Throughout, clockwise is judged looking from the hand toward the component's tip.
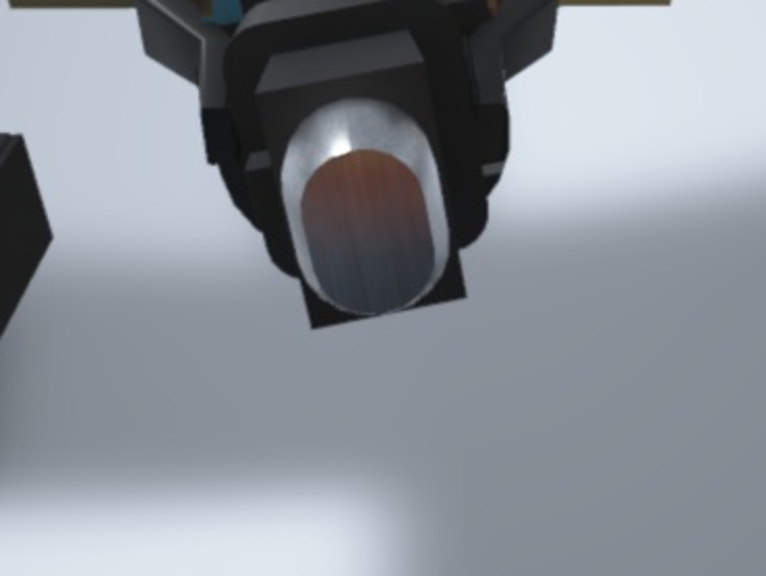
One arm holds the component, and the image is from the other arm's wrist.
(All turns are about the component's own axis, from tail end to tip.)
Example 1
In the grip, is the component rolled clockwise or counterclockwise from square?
clockwise
